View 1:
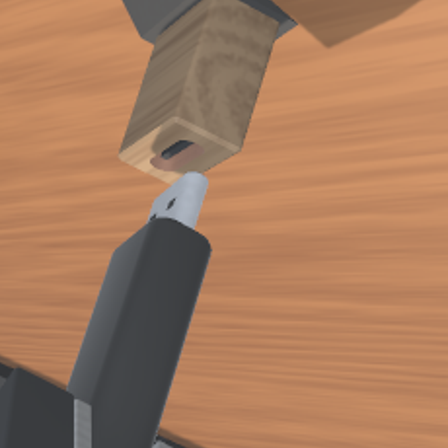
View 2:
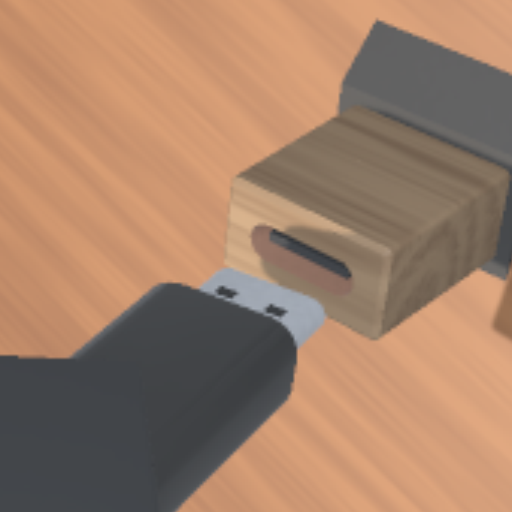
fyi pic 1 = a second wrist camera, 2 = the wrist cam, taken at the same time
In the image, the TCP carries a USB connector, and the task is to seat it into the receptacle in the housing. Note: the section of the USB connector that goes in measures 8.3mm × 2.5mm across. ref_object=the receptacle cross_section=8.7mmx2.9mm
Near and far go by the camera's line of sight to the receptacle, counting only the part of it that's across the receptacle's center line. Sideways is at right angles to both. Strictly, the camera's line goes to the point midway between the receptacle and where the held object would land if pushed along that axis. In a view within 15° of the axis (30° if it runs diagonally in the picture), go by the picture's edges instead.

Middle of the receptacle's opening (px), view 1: (176, 156)
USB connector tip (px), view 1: (181, 190)
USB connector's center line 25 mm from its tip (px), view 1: (110, 410)
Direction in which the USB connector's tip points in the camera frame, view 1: [0.30, -0.85, 0.43]
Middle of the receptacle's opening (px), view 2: (301, 260)
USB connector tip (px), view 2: (270, 297)
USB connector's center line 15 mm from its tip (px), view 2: (162, 395)
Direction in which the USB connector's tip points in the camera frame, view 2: [0.57, -0.43, 0.70]
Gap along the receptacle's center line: 0.3 cm
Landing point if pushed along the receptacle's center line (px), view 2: (298, 278)
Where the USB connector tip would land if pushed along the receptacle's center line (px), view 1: (189, 163)
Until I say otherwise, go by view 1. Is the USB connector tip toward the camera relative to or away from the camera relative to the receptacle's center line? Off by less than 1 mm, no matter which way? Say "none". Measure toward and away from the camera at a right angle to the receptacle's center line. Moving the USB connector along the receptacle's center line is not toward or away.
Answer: none
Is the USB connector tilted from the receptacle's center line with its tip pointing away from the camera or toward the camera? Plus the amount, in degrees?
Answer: Away, 11 degrees
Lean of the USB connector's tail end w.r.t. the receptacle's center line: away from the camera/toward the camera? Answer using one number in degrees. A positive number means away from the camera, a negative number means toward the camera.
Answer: -11
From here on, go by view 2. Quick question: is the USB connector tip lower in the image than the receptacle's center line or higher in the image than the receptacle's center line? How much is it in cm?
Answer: Lower, 0.1 cm
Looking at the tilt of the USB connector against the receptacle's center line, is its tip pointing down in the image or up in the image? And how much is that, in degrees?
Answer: Up, 5 degrees
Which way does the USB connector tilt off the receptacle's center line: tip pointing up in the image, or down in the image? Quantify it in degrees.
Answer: Up, 5 degrees
